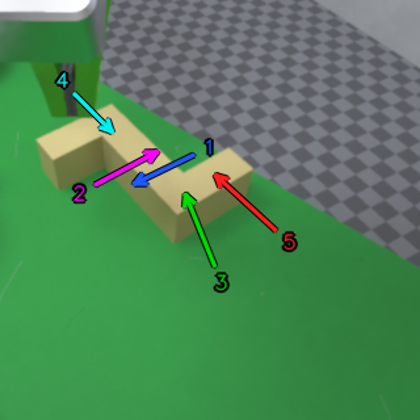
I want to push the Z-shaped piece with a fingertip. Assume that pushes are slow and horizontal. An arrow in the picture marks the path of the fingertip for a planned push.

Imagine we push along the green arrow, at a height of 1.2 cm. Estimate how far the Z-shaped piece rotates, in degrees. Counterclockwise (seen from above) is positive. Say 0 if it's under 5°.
10
